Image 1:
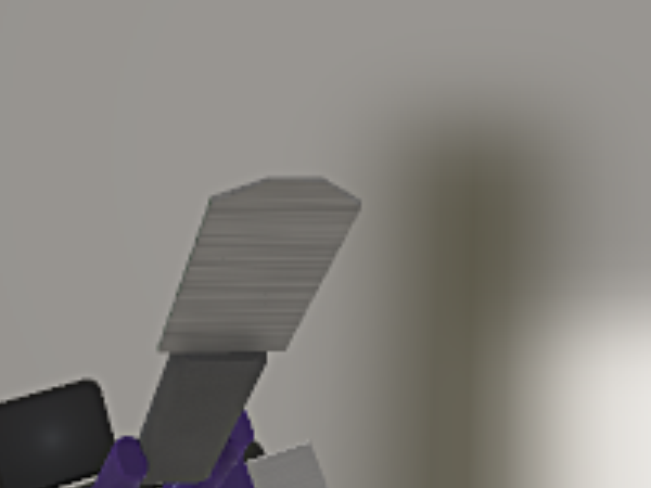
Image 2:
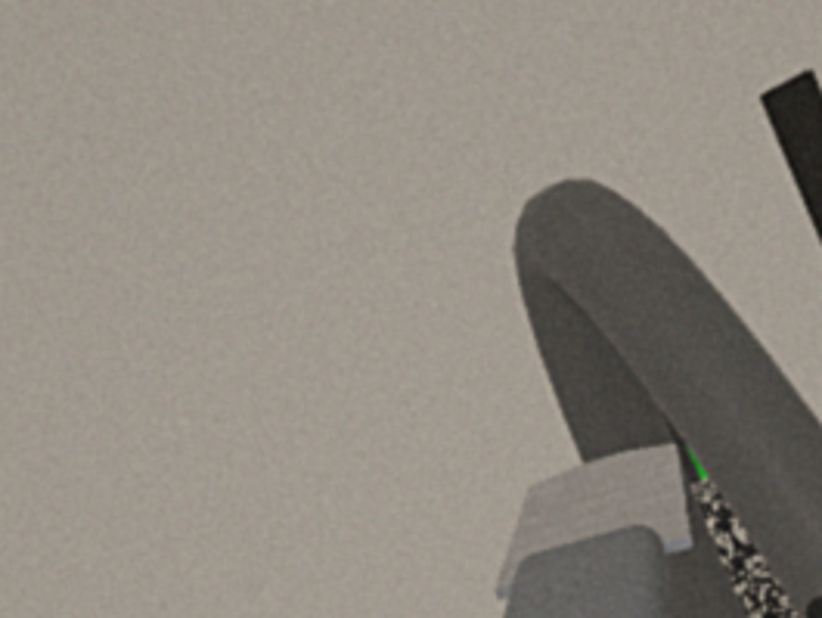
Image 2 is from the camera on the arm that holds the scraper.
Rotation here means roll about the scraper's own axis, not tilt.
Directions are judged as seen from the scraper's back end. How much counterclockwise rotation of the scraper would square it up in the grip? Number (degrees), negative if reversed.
-17
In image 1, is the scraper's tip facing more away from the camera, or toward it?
toward
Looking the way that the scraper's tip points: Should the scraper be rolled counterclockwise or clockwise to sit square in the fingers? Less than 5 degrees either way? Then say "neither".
clockwise
